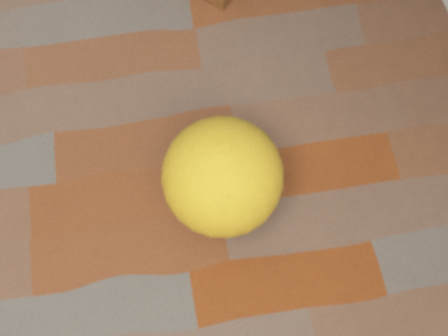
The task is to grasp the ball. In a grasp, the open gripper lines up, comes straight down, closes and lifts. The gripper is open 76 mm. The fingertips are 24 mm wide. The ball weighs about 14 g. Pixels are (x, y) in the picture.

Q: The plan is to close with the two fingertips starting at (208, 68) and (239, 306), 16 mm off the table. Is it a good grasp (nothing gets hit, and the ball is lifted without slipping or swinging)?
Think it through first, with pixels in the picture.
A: Way in: clear.
The fingers overlap it by 20 mm from their tips.
Width at the pads: 34 mm
Once gripped, the pads press on it head-on.
Weight: about 14 g
Center of mass: (222, 177), 0 mm horizontally from the middle of where it's gripped
The pads can hold that.
Answer: Yes.
